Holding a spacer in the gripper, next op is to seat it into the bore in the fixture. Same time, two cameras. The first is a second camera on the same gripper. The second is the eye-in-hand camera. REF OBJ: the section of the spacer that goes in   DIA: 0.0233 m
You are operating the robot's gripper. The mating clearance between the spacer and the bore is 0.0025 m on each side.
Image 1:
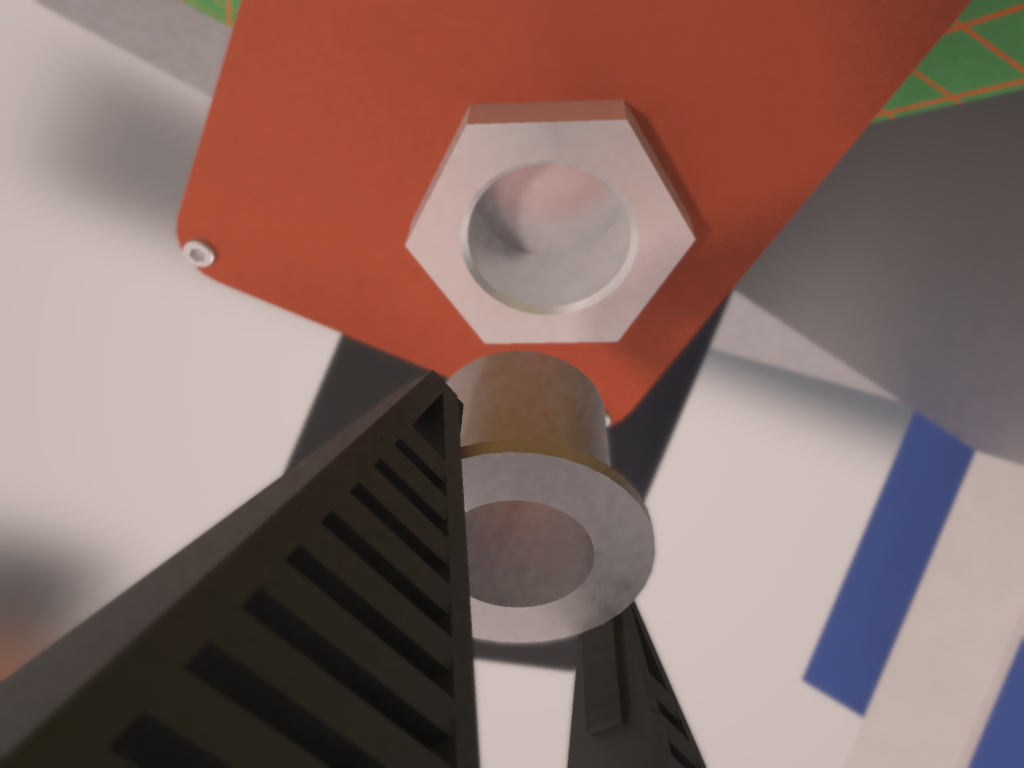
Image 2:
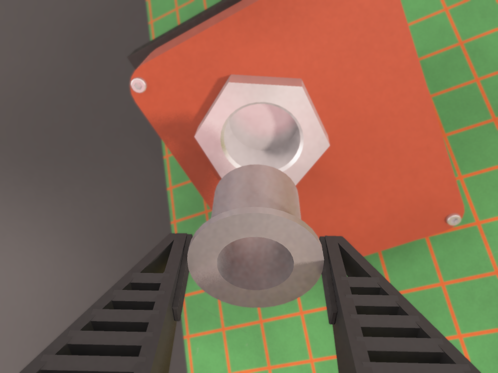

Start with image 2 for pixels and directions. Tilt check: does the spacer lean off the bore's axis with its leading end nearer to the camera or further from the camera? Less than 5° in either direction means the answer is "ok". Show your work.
If it were straight, the spacer would be seen about 36° from end-on
It's seen about 38° from end-on
Its tail end leans 38 - 36 = 2° further from the camera, so its leading end points nearer to the camera
Answer: ok
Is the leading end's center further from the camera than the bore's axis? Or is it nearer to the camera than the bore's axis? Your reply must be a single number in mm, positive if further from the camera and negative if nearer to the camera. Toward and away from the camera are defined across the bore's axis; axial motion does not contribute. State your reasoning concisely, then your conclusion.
Image 2: leading end at [256, 199], bore at [261, 141]
Image 1: leading end at [519, 421], bore at [548, 242]
Let g be the gap along the axis, d the offset away from image 2's camera, and s the offset to the right in image 2
s ≈ -0.1 mm
In image 2 it looks 16.1 mm out along the axis: 0.47 g + 0.88 d = 16.1
In image 1 it looks 24.0 mm out along the axis: 0.51 g - 0.43 d - 0.74 s = 24.0
Solving: g = 43.0 mm, d = -4.7 mm
Answer: -4.7
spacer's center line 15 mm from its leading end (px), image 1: [517, 498]
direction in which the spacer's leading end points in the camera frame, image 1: [0.02, -0.60, 0.80]
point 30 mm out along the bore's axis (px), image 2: [257, 186]
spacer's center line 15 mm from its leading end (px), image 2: [255, 236]
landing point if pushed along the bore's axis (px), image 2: [262, 130]
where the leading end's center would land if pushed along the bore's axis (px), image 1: [527, 254]
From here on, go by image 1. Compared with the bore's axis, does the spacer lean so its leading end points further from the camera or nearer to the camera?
further
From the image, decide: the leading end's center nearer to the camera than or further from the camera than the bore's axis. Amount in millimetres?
2.4 mm further
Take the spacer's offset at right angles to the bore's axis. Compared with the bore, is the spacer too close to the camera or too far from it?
Too far
